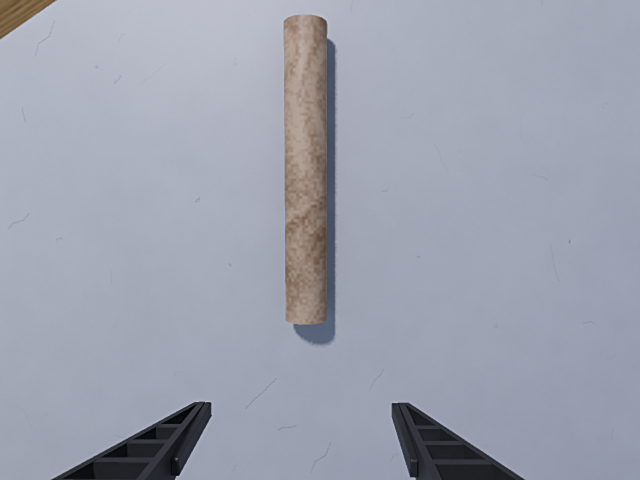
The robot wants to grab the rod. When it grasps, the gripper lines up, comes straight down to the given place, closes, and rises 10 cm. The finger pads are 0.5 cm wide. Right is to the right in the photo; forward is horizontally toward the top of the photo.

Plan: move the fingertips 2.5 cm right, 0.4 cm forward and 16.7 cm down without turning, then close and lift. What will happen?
A finger hits the rod on the way in.

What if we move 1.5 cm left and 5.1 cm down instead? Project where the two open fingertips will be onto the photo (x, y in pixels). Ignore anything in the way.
[208, 358] and [344, 359]

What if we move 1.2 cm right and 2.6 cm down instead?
[256, 379] and [410, 380]
